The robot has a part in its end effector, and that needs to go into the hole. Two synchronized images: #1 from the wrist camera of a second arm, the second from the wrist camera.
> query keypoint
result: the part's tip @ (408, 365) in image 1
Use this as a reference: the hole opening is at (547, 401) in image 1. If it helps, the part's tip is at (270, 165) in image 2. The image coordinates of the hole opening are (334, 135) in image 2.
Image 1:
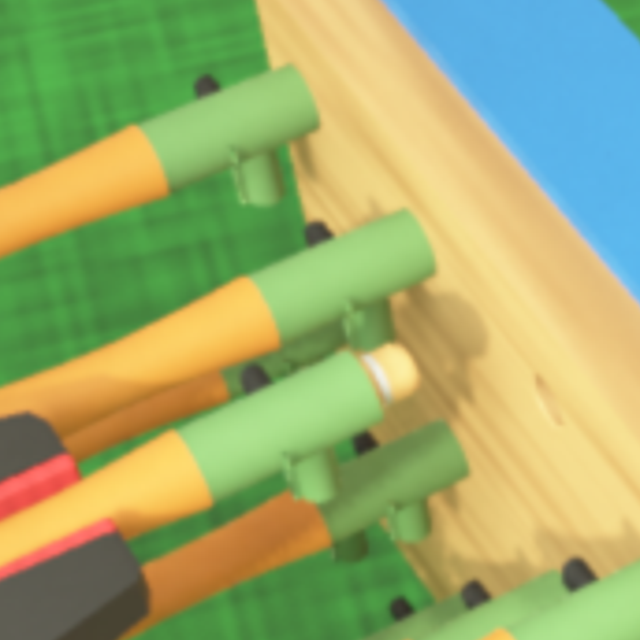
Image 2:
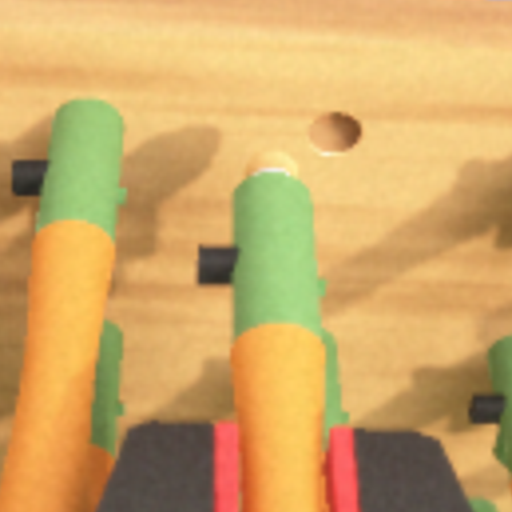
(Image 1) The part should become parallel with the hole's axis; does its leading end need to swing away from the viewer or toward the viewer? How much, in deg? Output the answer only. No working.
away, 1 degree
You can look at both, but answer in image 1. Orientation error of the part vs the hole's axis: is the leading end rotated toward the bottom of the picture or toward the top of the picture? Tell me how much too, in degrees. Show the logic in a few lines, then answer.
Leading end at (408, 365)
30 mm back along its center line: (132, 496)
If it were straight, that would be at (131, 494)
The difference has a component of 2.5 px toward the bottom of the picture
At about 10.7 px/mm, that's 2.5 / 10.7 = 0.2 mm
Its rear end leans asin(0.2 / 30) = 0° that way
Answer: 0 degrees
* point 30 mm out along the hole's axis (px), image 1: (281, 529)
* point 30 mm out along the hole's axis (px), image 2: (356, 351)
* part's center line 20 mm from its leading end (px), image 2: (276, 321)
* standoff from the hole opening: 11.0 mm
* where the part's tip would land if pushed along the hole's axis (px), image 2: (267, 95)
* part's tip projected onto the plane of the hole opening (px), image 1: (504, 320)
